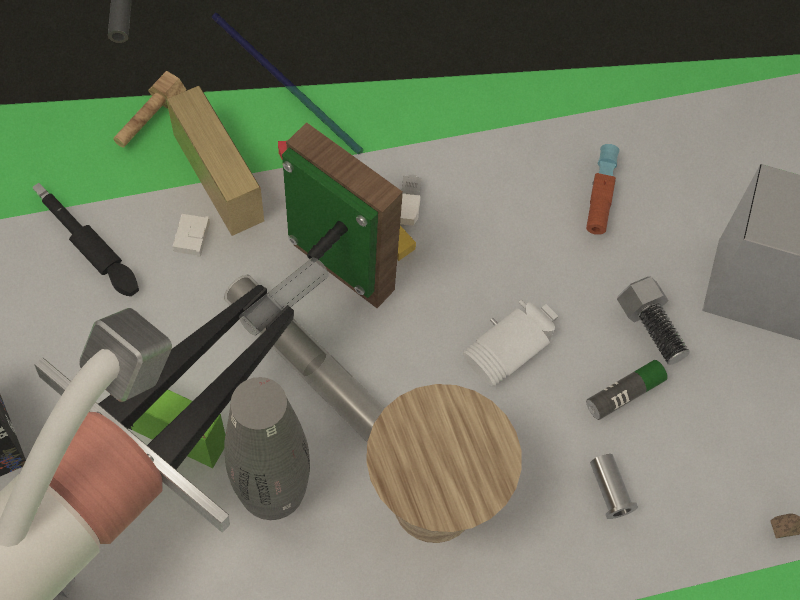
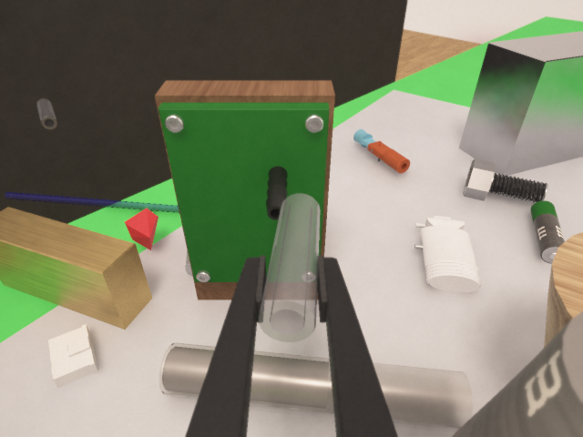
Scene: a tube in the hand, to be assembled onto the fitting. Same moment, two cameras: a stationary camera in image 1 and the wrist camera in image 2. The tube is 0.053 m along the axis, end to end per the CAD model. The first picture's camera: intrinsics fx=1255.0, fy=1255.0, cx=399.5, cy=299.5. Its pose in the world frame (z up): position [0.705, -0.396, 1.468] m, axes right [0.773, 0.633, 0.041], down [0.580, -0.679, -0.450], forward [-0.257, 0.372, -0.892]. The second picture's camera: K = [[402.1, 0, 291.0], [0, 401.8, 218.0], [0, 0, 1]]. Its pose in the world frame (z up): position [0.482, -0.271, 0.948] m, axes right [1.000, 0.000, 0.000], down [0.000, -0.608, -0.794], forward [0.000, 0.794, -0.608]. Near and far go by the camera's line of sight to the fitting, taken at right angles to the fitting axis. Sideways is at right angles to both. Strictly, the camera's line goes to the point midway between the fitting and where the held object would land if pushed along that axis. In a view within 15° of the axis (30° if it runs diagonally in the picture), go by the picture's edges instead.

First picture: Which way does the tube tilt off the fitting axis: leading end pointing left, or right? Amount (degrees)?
Right, 6 deg
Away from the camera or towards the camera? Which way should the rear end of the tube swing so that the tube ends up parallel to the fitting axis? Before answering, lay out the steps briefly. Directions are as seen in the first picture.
If it were straight, the tube would be seen about 70° from end-on
It's seen about 66° from end-on
Its rear end leans 70 - 66 = 4° towards the camera, so its leading end points away from the camera
Final answer: Away
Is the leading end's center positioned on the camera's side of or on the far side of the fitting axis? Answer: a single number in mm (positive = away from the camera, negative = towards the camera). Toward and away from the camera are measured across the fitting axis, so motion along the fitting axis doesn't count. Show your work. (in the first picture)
The first picture: leading end at (319, 267), fitting at (311, 258)
The second picture: leading end at (300, 210), fitting at (275, 213)
Let g be the gap along the axis, d the offset away from the first picture's camera, and s the offset to the right in the first picture
s ≈ 7.1 mm
In the first picture it looks 0.3 mm out along the axis: 0.94 g + 0.35 d = 0.3
In the second picture it looks -1.5 mm out along the axis: 0.6 g + 0.77 d + 0.23 s = -1.5
Solving: g = 2.6 mm, d = -6.1 mm
Final answer: -6.1
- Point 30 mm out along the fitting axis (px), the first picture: (274, 295)
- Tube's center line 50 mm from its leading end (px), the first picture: (252, 321)
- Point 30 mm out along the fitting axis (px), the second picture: (272, 272)
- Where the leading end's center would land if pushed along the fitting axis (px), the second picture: (300, 206)
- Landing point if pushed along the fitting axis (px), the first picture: (322, 264)
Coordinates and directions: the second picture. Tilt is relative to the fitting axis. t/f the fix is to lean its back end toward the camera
false
